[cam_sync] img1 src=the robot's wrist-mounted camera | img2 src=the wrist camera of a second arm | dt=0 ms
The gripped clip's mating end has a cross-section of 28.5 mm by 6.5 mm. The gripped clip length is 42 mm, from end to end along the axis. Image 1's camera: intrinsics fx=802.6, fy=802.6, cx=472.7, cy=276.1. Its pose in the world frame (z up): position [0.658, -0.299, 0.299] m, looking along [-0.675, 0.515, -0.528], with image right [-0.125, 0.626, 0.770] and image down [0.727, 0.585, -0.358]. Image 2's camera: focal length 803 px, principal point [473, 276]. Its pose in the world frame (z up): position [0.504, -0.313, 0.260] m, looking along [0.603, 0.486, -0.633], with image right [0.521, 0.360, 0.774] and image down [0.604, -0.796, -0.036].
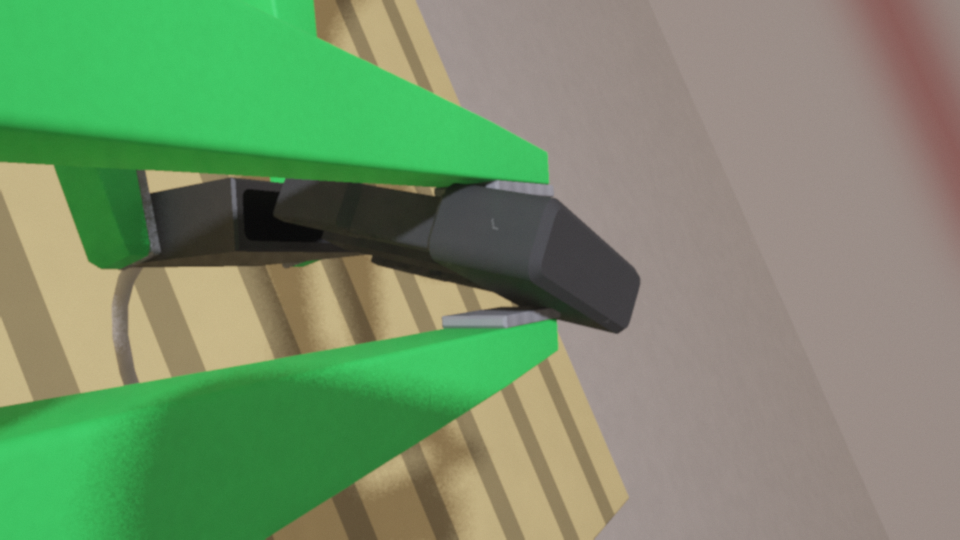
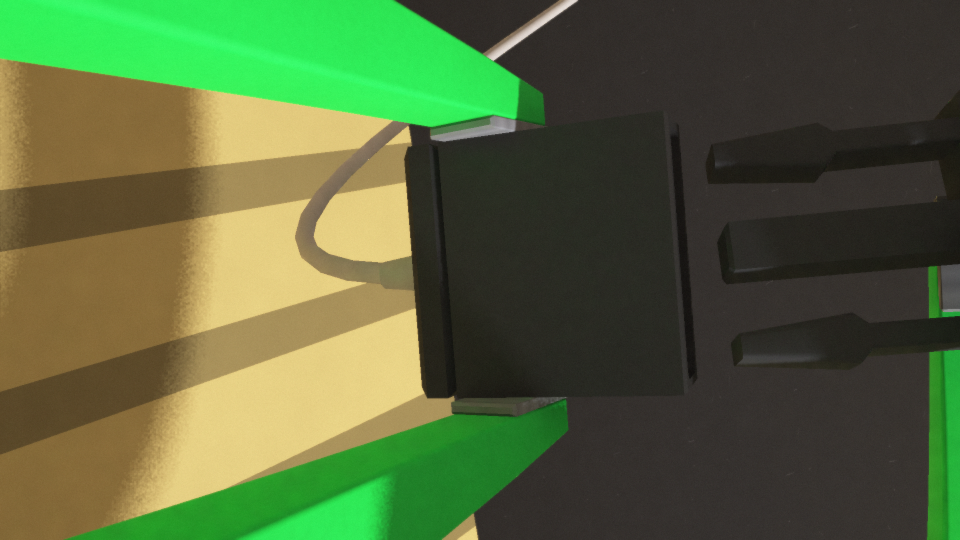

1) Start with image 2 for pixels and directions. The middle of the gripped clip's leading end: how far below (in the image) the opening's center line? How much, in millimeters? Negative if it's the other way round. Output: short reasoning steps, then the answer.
Leading end at [723, 254], opening at [683, 252]
Gap along the axis ≈ 4.4 mm
Pushed straight in, it lands at [684, 257]
Its miss has a component of 4.8 px toward the bottom of the picture
Scale that way ≈ 8.43 px/mm
Offset = 4.8 / 8.43 = 0.6 mm
So: 0.6
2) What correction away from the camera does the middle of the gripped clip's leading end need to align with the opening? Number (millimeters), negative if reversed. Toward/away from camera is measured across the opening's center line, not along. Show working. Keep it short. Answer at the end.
Image 2: leading end at [723, 254], opening at [683, 252]
Image 1: leading end at [338, 222], opening at [318, 218]
Let g be the gap along the axis, d the offset away from image 2's camera, and s the offset downward in image 2
s ≈ 0.6 mm
In image 2 it looks 4.5 mm out along the axis: 0.99 g + 0.12 d = 4.5
In image 1 it looks 1.0 mm across the axis (down is positive): 0.99 d - 0.14 s = 1.0
Solving: g = 4.4 mm, d = 1.1 mm
So: -1.1
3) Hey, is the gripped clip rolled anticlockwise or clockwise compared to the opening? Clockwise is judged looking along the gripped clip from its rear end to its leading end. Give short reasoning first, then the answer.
Across its leading end, its midline runs from [708, 153] to [738, 362]
Matched to the opening, that would run from [713, 145] to [732, 363]
So it's rolled about 16° clockwise
So: clockwise
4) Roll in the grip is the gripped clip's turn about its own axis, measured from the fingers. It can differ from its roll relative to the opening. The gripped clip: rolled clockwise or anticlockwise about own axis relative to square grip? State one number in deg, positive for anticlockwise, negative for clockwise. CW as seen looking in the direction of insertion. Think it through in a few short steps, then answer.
Across its leading end, its midline runs from [708, 153] to [738, 362]
Square in the fingers, that would run from [713, 144] to [732, 362]
So it's rolled about 18° clockwise
So: -18
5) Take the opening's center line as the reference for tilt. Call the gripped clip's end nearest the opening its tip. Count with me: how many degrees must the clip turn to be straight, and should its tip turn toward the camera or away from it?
14 degrees, away from the camera.
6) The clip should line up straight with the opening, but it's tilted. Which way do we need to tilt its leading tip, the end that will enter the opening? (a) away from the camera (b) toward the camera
a
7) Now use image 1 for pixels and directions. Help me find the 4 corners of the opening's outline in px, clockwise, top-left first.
[241, 188], [379, 200], [381, 244], [244, 240]
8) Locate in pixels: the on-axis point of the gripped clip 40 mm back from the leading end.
[582, 272]
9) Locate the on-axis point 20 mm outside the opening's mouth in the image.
[424, 204]
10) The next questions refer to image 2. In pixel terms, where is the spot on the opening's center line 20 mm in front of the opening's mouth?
[871, 238]
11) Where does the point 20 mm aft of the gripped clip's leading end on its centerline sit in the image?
[903, 237]
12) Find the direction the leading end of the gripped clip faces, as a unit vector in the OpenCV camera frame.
[-0.99, 0.09, 0.13]
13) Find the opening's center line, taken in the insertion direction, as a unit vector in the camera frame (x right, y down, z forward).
[-0.93, 0.07, 0.37]
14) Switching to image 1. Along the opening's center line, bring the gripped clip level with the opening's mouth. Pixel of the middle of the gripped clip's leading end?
[316, 225]
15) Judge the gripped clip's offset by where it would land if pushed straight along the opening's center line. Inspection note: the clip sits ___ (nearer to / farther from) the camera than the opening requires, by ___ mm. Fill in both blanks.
Nearer to, 0.7 mm
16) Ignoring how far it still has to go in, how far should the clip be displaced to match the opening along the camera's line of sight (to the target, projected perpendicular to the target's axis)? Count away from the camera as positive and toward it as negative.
+0.7 mm
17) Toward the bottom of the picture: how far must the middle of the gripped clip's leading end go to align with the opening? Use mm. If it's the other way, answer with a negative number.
-1.0
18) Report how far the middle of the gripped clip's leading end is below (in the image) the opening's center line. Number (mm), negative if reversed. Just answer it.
1.0
